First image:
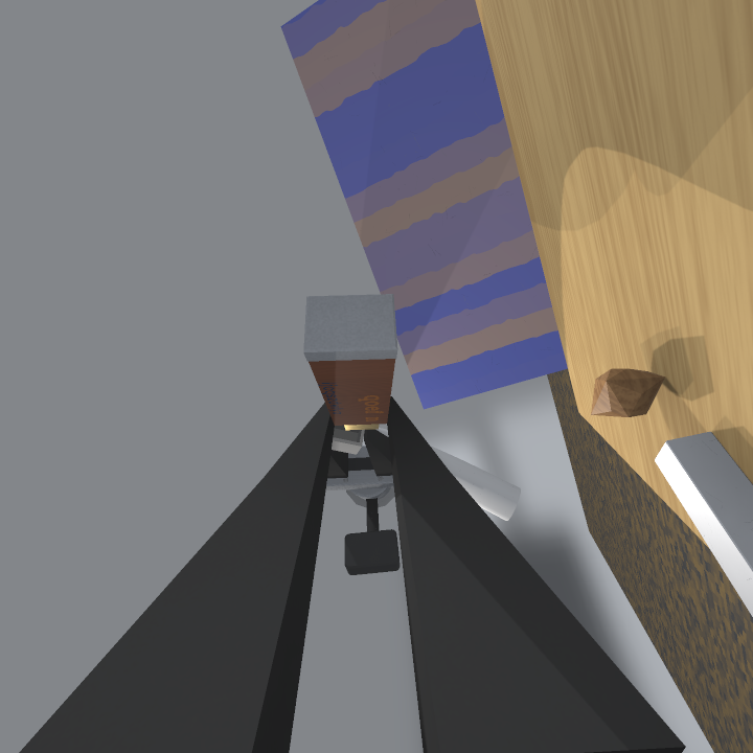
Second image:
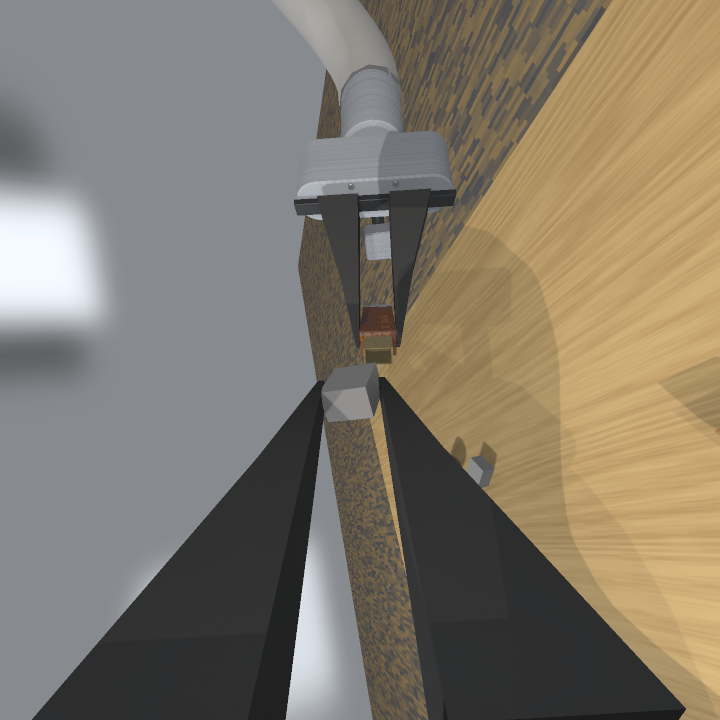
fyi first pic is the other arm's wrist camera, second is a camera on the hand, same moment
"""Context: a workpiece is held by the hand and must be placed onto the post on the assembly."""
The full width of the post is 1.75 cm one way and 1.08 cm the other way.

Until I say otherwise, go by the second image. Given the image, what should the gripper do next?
Swing the workpiece's tail end 10 deg to the right, pivoting on its leading end. Twist it 11 deg clockwise, as seen from its tail end. Move the workpiece 10.3 mm to the right and 2.4 mm toward the viewer. Then push it straight on.

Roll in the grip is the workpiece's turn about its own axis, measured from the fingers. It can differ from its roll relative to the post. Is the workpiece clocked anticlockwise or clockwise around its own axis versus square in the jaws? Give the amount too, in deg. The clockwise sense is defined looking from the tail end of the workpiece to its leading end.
Anticlockwise, 11 deg
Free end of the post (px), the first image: [362, 419]
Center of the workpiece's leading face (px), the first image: [346, 430]
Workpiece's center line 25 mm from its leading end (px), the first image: [342, 439]
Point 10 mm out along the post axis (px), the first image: [362, 424]
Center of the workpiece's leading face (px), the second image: [358, 378]
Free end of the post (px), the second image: [378, 356]
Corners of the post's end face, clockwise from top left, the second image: [363, 348], [392, 347], [393, 364], [364, 365]
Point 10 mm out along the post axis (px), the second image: [378, 363]
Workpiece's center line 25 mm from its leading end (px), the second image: [346, 403]
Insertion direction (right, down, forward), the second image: [0.05, -0.39, 0.92]
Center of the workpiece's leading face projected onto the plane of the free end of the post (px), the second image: [361, 359]
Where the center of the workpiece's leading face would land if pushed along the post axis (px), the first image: [342, 417]

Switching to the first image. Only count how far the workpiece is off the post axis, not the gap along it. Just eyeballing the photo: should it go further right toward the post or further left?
It should go further right.

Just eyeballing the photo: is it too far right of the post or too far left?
It's too far left.

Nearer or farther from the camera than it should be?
farther

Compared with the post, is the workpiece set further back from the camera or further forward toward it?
Further back
